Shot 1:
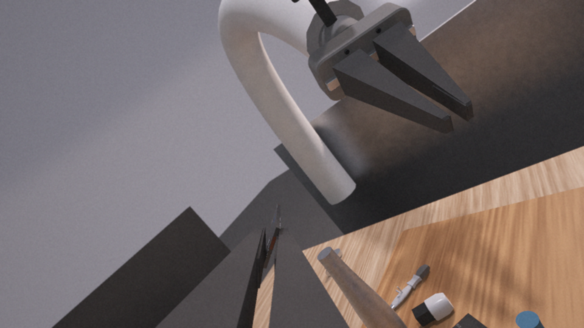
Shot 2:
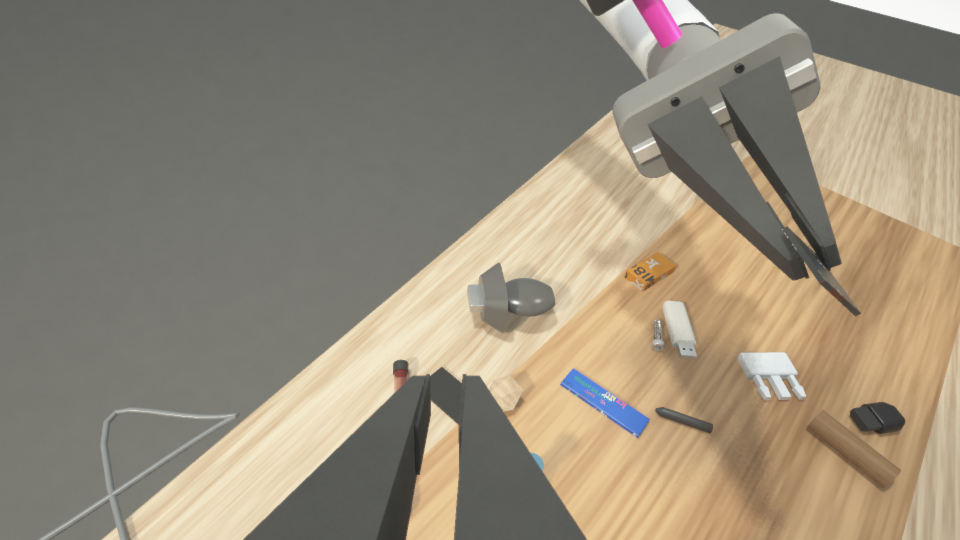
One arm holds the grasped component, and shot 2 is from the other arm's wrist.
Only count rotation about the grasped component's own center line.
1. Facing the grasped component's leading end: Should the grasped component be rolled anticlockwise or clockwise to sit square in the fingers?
Clockwise
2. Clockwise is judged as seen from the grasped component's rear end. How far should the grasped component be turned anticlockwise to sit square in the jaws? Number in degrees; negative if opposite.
18
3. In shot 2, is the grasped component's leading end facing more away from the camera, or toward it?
Toward
